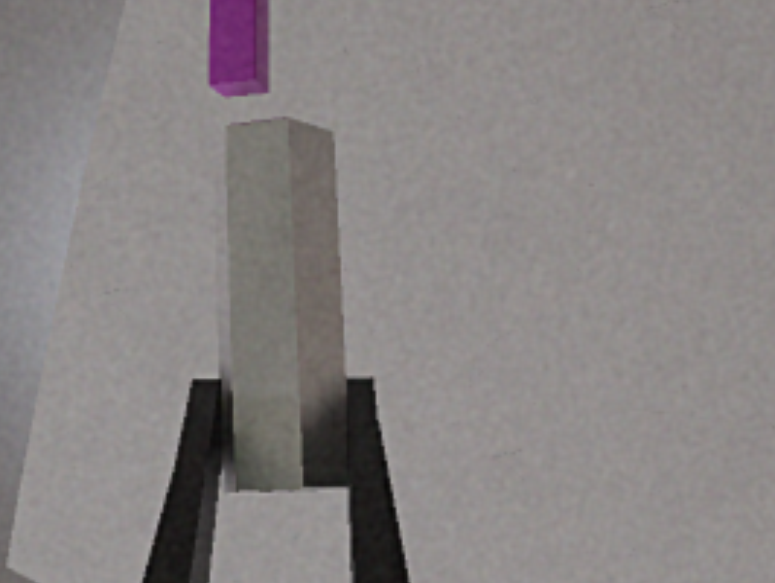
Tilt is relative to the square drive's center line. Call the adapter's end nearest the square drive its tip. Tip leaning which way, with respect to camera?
Away from the camera.

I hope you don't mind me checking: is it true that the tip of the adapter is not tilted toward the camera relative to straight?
Yes

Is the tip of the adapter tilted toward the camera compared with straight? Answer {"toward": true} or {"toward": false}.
{"toward": false}

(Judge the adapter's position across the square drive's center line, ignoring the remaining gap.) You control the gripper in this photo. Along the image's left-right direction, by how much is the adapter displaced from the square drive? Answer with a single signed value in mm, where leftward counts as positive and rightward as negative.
-4.1 mm

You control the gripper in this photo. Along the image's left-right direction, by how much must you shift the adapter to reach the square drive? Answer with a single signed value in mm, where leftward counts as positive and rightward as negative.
+4.1 mm

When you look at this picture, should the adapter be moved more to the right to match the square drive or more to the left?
left
